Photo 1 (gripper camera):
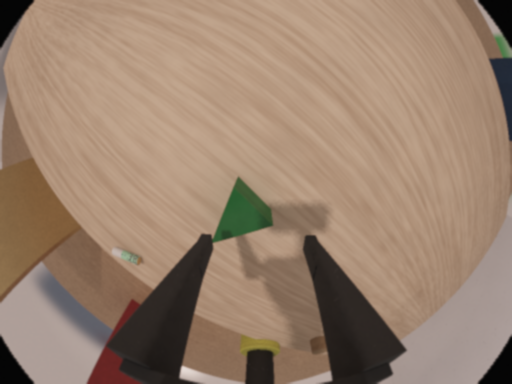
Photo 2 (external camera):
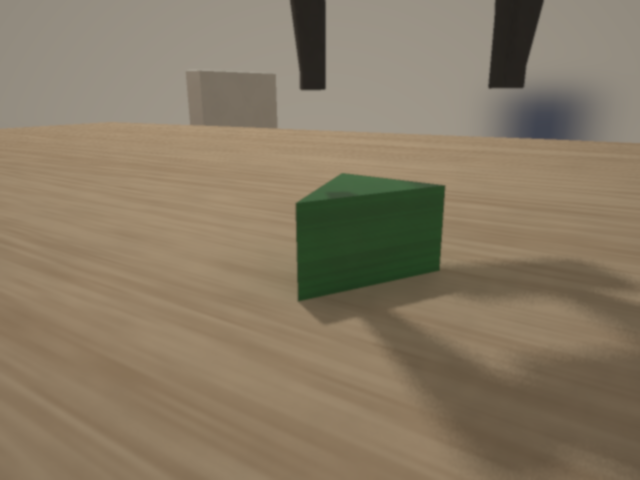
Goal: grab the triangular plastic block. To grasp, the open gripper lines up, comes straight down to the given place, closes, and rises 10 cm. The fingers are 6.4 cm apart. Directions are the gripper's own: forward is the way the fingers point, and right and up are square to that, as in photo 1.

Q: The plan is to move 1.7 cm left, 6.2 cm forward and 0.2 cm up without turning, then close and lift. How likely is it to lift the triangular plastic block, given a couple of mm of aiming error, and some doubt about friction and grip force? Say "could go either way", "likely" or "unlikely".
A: could go either way

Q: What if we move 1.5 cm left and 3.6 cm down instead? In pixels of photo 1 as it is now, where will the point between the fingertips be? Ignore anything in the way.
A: (239, 277)

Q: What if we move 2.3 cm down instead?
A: (258, 267)

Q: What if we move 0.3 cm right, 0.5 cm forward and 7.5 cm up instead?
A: (264, 128)

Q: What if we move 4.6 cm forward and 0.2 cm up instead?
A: (258, 211)
